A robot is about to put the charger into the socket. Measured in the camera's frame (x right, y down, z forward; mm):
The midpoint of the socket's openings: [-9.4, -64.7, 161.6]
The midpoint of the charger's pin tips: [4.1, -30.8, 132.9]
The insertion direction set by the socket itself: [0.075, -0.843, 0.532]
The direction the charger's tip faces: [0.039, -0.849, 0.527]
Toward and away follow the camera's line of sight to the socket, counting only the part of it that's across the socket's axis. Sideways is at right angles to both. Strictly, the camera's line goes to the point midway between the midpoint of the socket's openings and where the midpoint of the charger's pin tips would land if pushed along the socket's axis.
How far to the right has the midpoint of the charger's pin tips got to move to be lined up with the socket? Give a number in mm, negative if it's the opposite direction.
-15.9

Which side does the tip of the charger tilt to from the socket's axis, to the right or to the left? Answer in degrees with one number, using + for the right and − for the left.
-2

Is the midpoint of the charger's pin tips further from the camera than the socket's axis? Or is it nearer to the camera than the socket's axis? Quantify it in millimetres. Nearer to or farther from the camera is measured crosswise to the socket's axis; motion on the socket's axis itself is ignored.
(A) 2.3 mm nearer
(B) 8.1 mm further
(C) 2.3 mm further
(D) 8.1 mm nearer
D
